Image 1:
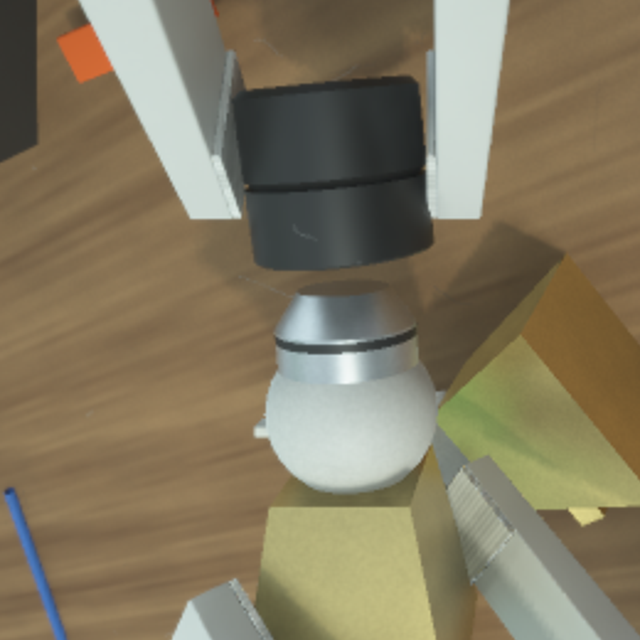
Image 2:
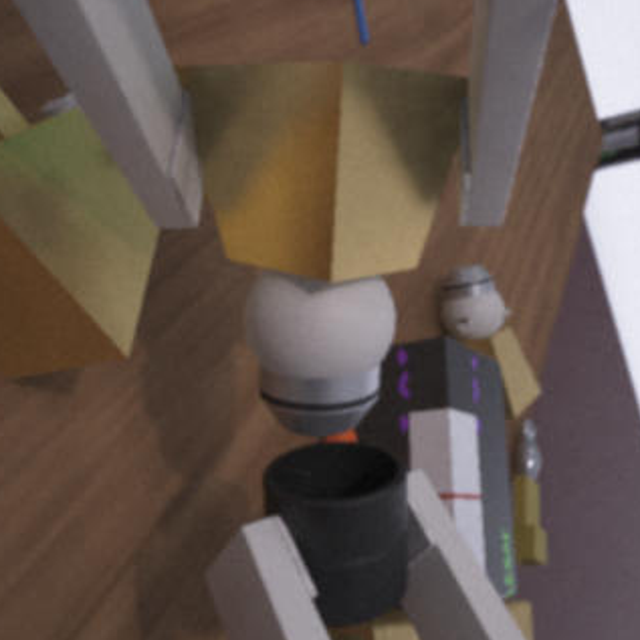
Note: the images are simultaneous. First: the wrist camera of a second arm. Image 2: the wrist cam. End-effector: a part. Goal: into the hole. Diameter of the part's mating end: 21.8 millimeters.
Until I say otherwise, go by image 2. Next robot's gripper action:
Swing the part's back end 3° left, pivoting on its leading end. Move the part 2.8 mm right and 6.7 mm closer to the camera. Then slide it straight in.
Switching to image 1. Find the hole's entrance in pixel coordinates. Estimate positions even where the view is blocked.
(345,252)
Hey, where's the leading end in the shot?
(343,287)
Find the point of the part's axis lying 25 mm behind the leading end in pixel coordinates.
(354,442)
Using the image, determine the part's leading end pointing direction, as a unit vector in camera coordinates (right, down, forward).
[-0.05, -0.98, -0.19]
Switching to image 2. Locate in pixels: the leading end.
(318,421)
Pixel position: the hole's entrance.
(335,469)
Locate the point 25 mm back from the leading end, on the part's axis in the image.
(321,290)
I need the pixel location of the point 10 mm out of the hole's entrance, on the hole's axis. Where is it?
(333,417)
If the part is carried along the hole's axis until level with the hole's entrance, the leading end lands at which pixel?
(319,454)
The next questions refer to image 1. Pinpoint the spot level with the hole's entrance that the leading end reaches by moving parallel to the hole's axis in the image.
(338,245)
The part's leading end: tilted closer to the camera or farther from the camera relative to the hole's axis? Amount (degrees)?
1° farther
